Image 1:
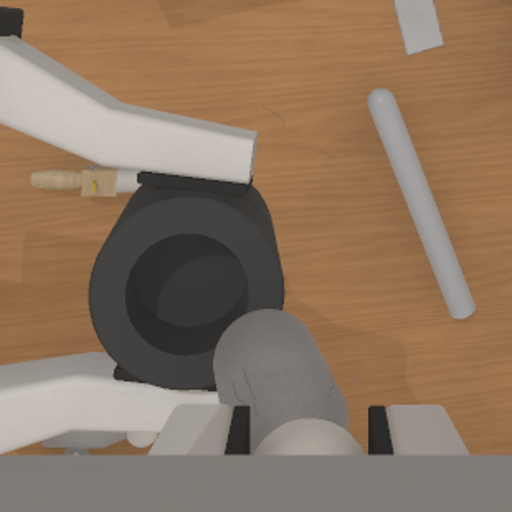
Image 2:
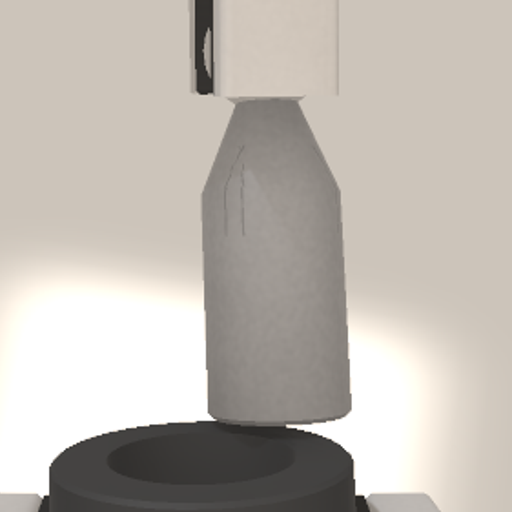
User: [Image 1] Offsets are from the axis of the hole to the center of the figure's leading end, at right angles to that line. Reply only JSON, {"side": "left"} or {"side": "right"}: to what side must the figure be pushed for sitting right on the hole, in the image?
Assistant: {"side": "left"}
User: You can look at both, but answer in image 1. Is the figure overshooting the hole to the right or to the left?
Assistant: right
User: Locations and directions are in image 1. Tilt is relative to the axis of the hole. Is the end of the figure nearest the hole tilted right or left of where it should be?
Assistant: left
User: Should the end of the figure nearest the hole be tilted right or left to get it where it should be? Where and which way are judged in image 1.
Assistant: right
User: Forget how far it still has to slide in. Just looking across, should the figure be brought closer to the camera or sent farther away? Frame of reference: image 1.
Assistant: closer
